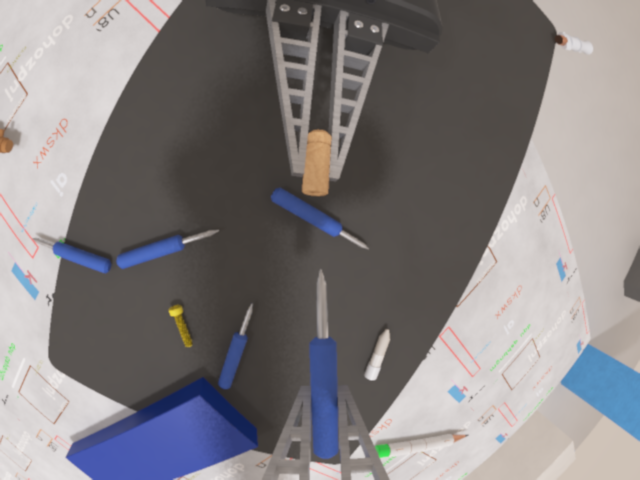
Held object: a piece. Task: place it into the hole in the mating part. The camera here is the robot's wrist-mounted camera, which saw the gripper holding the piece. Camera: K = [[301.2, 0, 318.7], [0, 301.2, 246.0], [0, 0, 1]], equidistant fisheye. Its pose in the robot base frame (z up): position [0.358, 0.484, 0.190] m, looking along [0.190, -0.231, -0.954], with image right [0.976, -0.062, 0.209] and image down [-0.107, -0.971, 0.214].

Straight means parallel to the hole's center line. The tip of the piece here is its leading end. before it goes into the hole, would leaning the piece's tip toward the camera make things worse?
no

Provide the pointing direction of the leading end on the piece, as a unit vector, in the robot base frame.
[0.10, 0.94, -0.32]

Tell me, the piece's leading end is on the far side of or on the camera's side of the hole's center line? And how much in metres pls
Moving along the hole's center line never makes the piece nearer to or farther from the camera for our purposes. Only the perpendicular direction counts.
0.000 m

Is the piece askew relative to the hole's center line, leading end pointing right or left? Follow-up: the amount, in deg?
left, 5 degrees

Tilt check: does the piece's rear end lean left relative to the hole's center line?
no

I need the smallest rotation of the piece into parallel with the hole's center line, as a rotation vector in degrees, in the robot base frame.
[4, -2, -4]

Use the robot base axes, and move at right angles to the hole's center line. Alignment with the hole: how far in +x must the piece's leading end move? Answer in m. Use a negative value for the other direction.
-0.004

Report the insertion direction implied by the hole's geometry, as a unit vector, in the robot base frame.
[0.18, 0.95, -0.26]

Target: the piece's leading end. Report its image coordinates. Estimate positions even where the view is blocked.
(320,269)

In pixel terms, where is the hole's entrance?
(315,193)

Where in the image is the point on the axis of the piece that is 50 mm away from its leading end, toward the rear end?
(324,403)

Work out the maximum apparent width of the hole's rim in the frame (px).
11 px

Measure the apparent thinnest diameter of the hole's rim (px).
3 px

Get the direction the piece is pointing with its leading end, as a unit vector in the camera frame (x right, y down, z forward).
[-0.03, -0.99, 0.11]

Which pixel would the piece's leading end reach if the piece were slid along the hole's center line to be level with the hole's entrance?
(325,193)

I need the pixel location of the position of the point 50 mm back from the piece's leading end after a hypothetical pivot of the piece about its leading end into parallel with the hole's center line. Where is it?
(311,400)
